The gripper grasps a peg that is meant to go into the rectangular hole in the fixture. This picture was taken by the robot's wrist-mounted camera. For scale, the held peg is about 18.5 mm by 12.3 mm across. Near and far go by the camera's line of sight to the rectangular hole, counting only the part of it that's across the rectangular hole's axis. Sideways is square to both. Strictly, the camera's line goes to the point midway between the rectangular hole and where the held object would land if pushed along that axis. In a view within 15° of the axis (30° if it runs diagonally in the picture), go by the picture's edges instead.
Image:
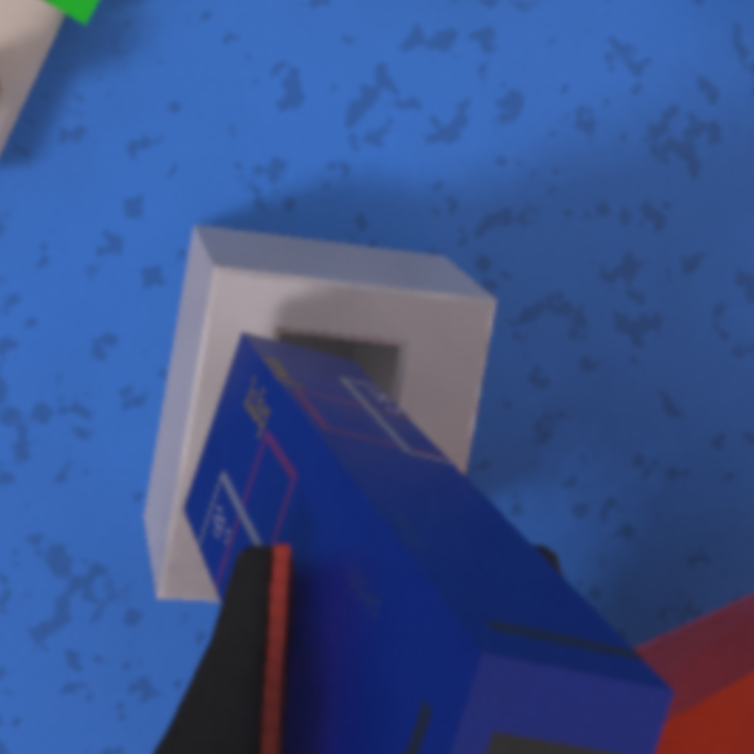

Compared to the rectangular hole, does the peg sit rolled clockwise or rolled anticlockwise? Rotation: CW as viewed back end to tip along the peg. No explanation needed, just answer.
clockwise
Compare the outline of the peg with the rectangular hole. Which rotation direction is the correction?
Counterclockwise
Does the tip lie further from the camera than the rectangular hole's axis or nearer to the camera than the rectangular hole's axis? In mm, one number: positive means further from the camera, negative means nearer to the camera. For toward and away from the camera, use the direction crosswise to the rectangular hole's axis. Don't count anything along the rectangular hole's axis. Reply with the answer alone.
-5
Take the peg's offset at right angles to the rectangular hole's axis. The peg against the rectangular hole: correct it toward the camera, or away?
away
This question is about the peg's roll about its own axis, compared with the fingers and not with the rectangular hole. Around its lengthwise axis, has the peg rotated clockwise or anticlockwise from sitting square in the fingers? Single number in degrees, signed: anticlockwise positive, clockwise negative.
-19
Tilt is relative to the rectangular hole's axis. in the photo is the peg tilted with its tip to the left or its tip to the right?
left
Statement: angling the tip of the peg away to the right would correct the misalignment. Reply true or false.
true
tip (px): (269, 433)
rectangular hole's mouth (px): (326, 430)
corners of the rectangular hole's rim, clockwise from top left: (281, 334), (402, 347), (370, 523), (249, 514)
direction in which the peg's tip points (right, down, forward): [-0.31, -0.06, 0.95]
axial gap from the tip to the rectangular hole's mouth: 6 mm
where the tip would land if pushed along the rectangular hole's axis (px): (262, 416)
